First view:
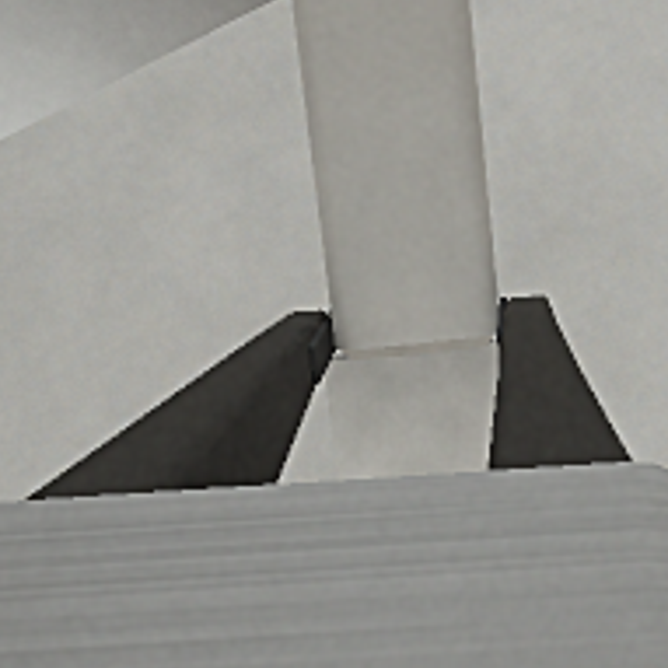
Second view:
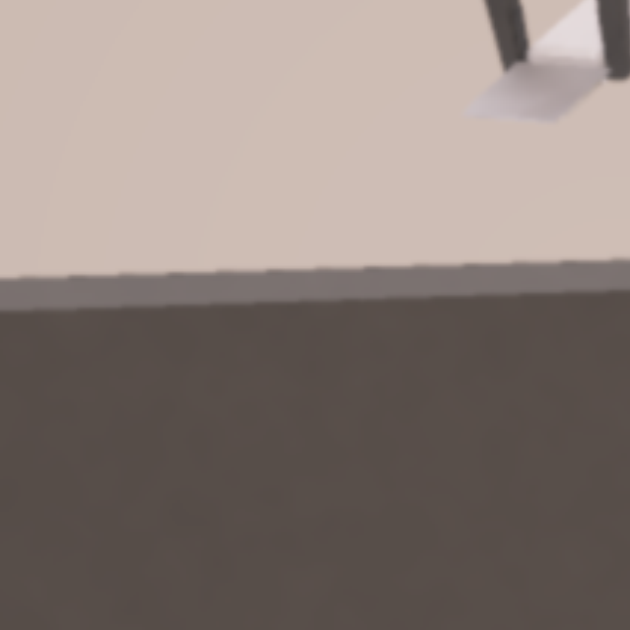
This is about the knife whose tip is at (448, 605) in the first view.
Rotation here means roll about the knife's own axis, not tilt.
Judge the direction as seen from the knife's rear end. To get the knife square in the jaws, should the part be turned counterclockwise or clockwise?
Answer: clockwise
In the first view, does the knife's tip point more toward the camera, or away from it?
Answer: away
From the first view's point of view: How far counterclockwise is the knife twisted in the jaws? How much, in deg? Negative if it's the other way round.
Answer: 6
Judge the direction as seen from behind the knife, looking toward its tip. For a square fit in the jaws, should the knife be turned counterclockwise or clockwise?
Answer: clockwise
